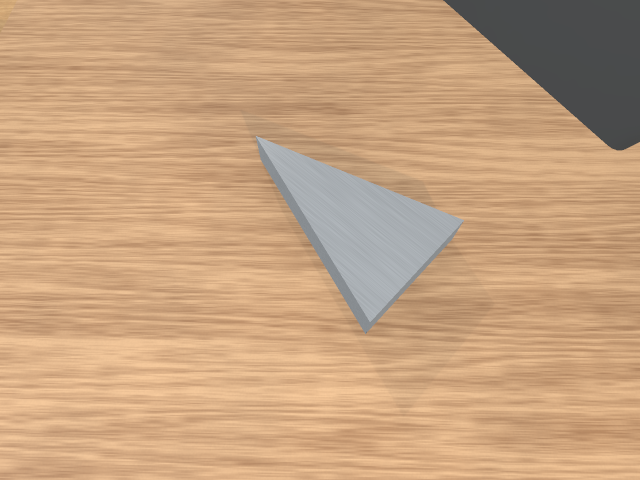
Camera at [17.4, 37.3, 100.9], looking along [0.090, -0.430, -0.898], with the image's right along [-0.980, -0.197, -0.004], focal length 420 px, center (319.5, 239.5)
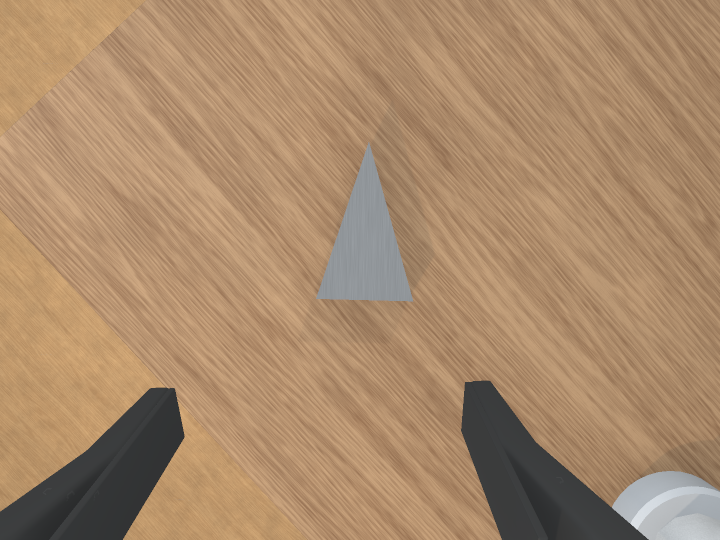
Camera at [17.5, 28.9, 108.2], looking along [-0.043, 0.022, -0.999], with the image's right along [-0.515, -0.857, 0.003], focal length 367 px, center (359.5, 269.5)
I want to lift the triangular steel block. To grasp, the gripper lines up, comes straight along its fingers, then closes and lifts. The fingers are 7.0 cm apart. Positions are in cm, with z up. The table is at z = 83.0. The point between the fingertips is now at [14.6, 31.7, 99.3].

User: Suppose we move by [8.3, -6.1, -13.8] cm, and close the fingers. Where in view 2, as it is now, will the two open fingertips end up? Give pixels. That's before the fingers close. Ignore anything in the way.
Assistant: [302, 148] and [417, 146]

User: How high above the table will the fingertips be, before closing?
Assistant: 2.5 cm

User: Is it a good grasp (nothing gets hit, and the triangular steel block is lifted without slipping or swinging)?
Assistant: No

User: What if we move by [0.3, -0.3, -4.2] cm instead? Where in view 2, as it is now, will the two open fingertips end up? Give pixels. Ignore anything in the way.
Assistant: [241, 350] and [434, 346]

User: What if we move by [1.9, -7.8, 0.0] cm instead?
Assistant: [412, 181] and [701, 175]
